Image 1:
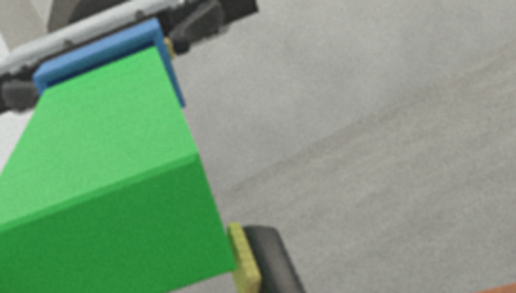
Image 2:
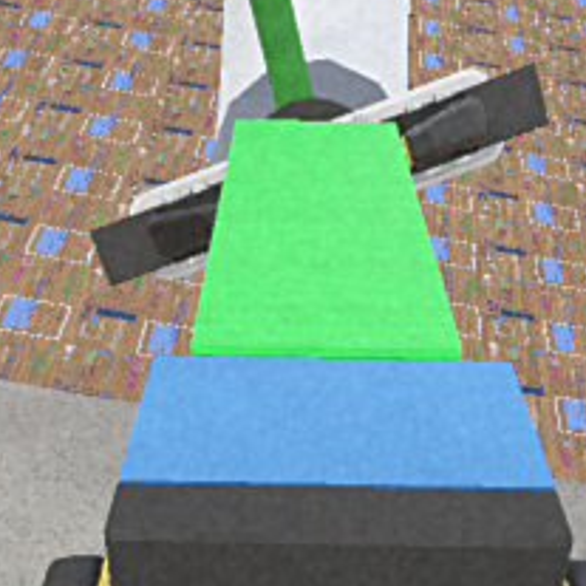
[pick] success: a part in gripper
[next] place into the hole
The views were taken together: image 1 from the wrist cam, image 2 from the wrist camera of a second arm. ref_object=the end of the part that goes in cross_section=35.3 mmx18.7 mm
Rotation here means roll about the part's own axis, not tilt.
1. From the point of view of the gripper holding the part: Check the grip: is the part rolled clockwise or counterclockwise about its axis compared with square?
Counterclockwise

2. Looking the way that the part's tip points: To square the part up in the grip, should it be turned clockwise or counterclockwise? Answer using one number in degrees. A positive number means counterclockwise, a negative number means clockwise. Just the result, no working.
-20

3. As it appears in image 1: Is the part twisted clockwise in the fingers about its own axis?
No

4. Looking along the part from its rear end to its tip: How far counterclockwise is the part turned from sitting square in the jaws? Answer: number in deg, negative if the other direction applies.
20
